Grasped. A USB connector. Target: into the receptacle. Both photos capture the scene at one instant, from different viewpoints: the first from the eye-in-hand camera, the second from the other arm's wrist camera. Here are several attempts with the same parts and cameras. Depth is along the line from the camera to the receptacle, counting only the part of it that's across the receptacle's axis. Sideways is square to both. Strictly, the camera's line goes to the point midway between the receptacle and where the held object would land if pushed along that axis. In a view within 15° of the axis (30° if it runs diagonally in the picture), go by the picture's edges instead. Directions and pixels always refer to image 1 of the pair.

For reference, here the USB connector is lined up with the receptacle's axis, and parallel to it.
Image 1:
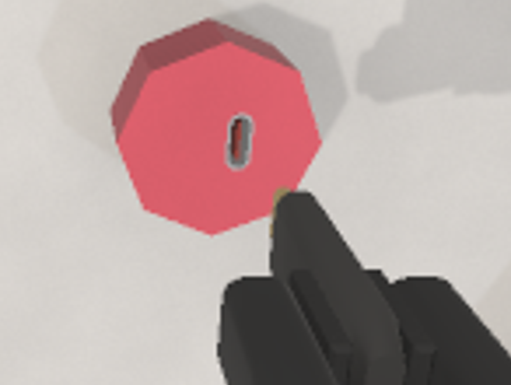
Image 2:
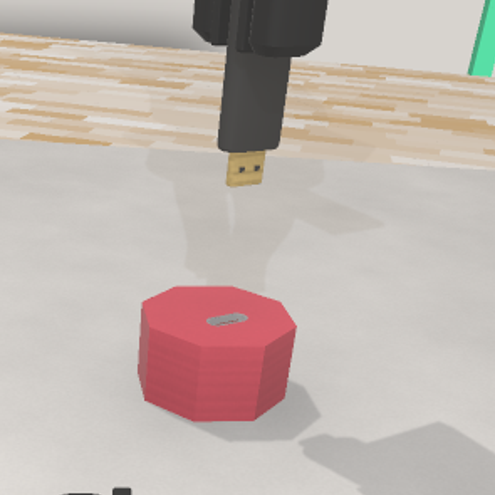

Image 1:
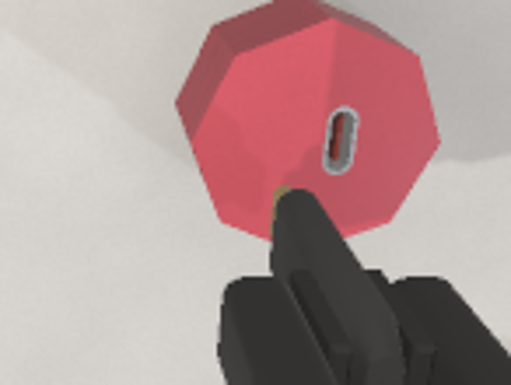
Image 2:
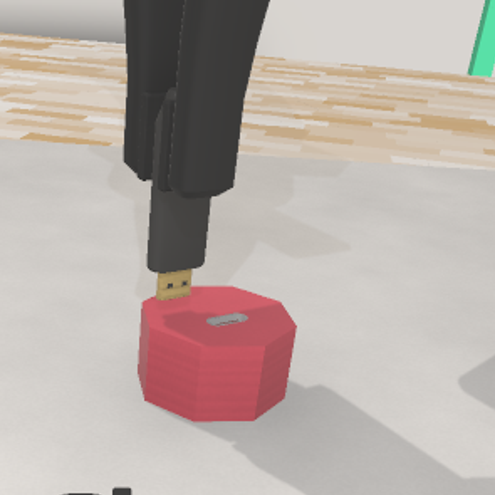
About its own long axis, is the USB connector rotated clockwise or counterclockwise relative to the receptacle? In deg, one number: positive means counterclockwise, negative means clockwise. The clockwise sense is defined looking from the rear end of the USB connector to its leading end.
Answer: 0.0

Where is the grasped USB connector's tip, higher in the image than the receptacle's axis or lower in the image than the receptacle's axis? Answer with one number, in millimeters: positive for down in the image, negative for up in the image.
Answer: 9.2

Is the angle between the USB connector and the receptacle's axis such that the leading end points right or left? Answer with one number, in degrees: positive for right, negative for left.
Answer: 0.0

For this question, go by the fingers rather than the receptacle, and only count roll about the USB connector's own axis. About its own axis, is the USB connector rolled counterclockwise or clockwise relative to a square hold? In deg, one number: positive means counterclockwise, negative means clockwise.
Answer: 0.0

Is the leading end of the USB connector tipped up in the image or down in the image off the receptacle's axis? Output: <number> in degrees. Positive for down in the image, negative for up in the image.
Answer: 0.0

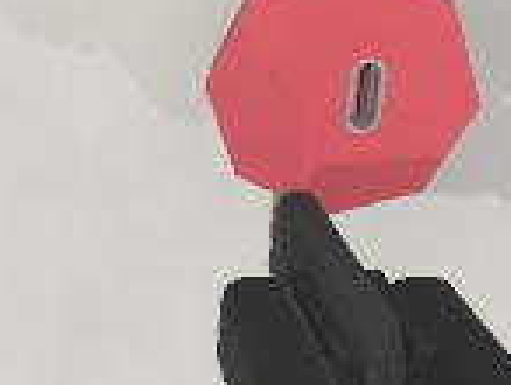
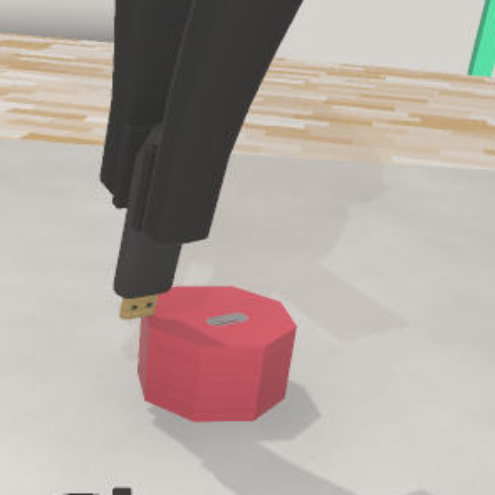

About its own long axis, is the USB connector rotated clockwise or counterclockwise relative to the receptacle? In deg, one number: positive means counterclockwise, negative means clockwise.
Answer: -0.6

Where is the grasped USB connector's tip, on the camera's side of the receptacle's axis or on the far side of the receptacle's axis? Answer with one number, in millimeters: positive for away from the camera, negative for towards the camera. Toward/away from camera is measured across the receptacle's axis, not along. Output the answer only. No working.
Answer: 15.8

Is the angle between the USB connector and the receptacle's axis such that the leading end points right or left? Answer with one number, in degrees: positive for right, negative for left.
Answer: -14.1

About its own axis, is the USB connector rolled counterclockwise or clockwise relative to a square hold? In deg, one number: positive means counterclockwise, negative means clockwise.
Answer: -0.6

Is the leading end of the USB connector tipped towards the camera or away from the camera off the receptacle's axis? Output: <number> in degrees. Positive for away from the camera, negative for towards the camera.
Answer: -2.7

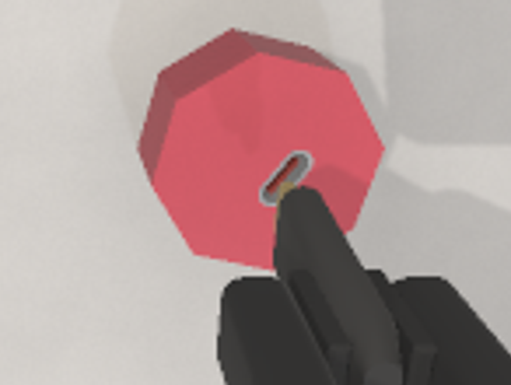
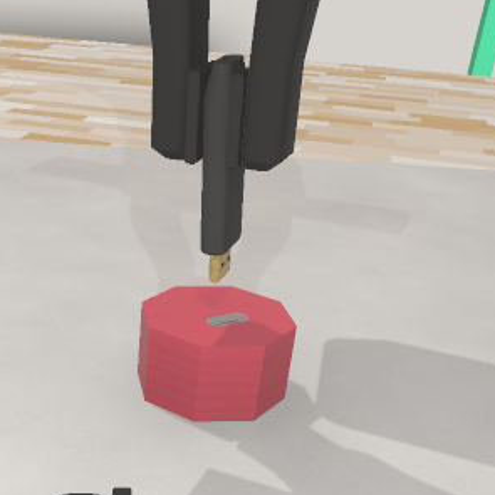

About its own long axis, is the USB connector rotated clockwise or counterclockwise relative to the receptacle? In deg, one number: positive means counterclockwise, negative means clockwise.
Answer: 35.8

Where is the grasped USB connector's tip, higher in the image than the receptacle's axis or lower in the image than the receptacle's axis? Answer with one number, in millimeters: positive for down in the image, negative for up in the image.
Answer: 0.6

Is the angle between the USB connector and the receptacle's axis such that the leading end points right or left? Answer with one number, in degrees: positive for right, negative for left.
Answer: 2.5

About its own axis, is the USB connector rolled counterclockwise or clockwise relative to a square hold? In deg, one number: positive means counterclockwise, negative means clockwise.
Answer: 0.0

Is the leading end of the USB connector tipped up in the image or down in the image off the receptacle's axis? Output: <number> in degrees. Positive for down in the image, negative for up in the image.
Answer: -4.3

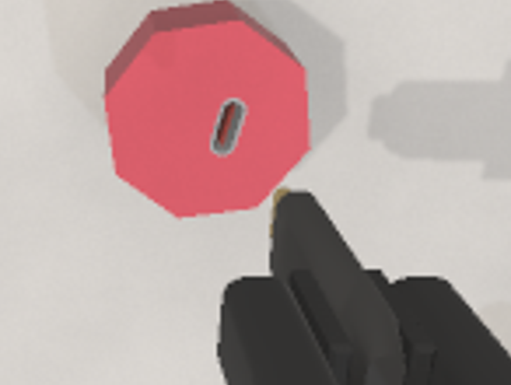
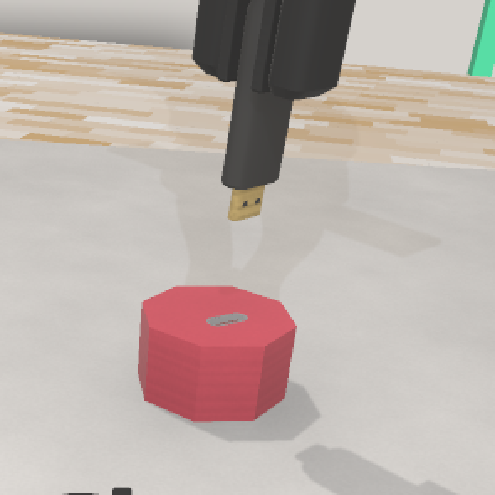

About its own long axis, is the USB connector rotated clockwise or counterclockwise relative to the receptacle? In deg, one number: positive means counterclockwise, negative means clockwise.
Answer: 12.8

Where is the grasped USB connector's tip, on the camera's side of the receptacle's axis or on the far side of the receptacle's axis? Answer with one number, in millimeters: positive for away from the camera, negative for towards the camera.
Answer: 6.0

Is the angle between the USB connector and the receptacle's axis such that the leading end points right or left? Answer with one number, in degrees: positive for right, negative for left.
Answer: -3.2

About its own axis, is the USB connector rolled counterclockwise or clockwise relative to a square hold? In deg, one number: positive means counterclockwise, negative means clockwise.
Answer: 0.0

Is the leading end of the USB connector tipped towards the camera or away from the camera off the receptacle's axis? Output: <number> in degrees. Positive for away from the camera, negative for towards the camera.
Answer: -2.2
